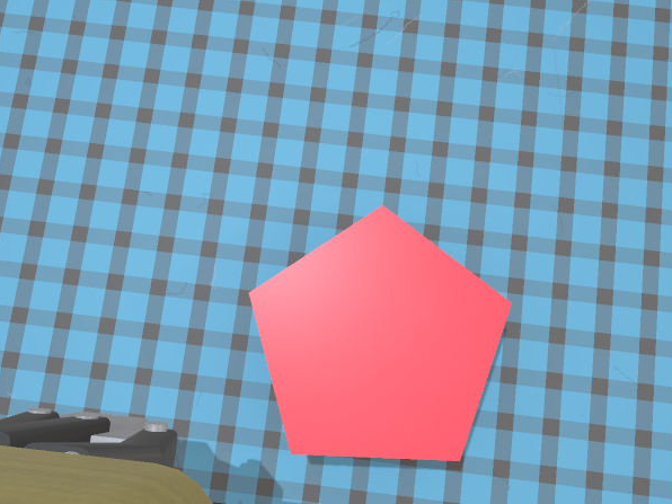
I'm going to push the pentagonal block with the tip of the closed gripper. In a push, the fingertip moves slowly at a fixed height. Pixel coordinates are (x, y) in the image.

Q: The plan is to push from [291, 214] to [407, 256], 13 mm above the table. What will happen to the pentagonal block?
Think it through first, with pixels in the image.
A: In the image, it goes mostly right.
The center of mass is at [375, 341].
The push's line passes above the center of mass.
Pushing right, above the center of mass, turns it clockwise.
Answer: It slides, and turns clockwise by about 35° (seen from above).
